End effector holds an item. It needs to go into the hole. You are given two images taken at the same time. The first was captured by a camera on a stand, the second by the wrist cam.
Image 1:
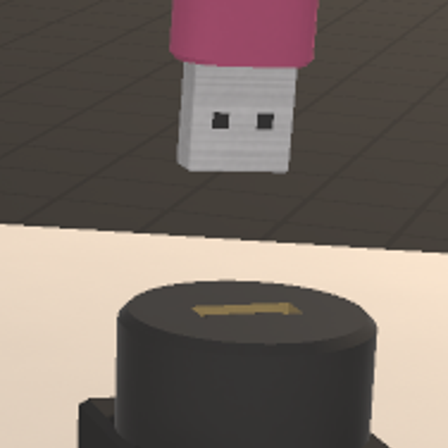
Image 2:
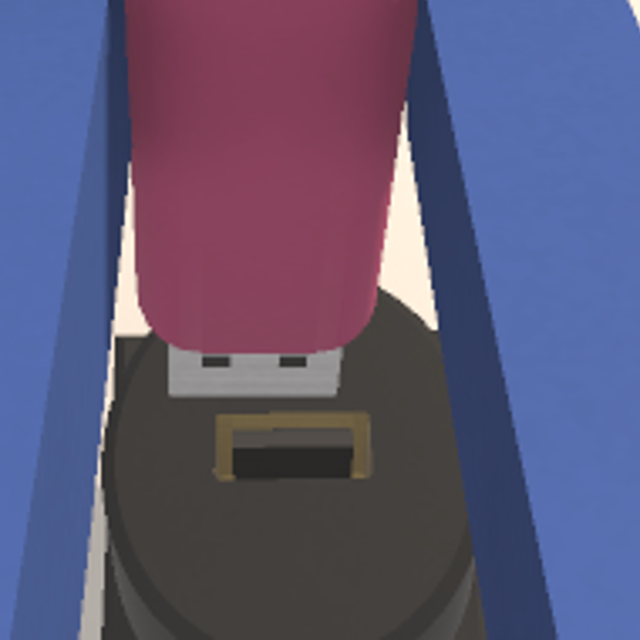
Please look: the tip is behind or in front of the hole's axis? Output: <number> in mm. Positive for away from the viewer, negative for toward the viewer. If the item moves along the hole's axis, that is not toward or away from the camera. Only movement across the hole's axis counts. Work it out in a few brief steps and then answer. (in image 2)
Image 2: tip at [252, 364], hole at [292, 445]
Image 1: tip at [232, 168], hole at [246, 310]
Let g be the gap along the axis, d the offset away from image 2's camera, and s the offset to the right in image 2
s ≈ -3.0 mm
In image 2 it looks 5.0 mm out along the axis: 0.36 g + 0.93 d + 0.02 s = 5.0
In image 1 it looks 15.8 mm out along the axis: 0.97 g + 0.24 d + 0.08 s = 15.8
Solving: g = 16.8 mm, d = -1.1 mm
Final answer: -1.1
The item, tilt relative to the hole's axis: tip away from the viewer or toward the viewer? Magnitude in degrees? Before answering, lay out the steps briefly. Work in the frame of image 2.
If it were straight, the item would be seen about 23° from end-on
It's seen about 23° from end-on
Its tail end leans 23 - 23 = 0°
Final answer: 0°
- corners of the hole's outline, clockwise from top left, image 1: [190, 307], [289, 302], [303, 313], [203, 317]
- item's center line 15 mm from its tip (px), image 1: [243, 32]
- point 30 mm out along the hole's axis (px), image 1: [259, 48]
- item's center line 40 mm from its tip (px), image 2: [268, 52]
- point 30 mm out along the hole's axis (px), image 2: [293, 260]
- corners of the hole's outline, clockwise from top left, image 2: [214, 414], [368, 411], [373, 477], [214, 480]
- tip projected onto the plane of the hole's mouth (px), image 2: [255, 460]
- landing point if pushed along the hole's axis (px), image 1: [225, 313]
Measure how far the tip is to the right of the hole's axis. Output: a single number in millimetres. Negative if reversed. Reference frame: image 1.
-2.4
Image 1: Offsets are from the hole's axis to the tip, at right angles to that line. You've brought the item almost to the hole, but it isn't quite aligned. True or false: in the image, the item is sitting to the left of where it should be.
True
